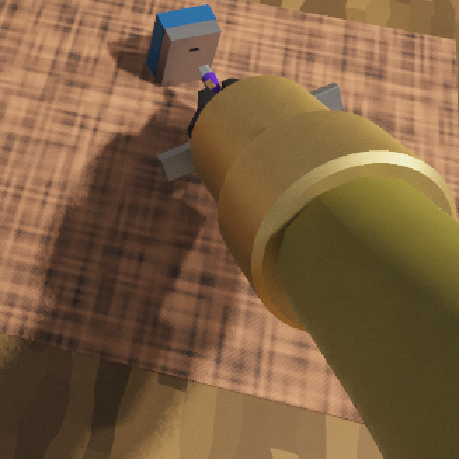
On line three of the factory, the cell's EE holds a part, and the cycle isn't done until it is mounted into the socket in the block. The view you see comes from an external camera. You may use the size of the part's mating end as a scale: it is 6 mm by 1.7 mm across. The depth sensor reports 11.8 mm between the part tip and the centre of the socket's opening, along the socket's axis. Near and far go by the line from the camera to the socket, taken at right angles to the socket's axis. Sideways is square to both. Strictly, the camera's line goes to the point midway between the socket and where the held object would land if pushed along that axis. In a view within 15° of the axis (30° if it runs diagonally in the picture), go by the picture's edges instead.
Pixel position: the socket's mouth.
(194, 49)
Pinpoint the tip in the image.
(202, 66)
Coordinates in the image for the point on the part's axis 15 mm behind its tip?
(213, 87)
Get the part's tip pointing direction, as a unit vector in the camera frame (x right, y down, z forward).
[-0.27, -0.80, 0.53]
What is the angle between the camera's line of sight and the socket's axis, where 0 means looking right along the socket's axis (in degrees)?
52°
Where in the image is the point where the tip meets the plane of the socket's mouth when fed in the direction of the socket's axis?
(193, 51)
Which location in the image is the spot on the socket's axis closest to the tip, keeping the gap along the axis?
(202, 65)
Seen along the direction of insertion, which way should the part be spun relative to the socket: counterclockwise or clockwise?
It should be spun clockwise.
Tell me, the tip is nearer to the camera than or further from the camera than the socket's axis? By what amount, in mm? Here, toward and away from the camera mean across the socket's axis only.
Further, 1.0 mm
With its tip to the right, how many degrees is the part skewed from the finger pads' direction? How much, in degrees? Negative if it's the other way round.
0
